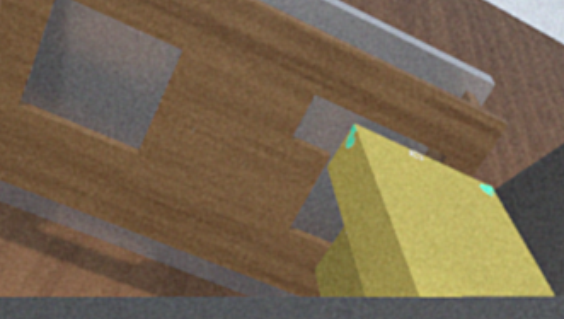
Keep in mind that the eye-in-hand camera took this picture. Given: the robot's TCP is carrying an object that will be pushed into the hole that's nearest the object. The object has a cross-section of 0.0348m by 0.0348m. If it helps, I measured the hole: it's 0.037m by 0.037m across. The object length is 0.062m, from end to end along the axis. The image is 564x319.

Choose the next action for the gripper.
Swing the object's back end 6° to the left and 4° toward the viewer, pivoting on its tip. Twist it 3° anticlockwise, as seen from its back end. Shift the object 6.3 mm to the left and 8.9 mm away from the viewer. Then guide it straight in.
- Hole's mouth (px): (347, 186)
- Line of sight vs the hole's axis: 29°
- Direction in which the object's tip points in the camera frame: [-0.14, -0.59, 0.80]
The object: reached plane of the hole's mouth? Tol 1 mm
No
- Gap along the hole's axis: 31.6 mm
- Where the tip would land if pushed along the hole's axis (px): (367, 151)
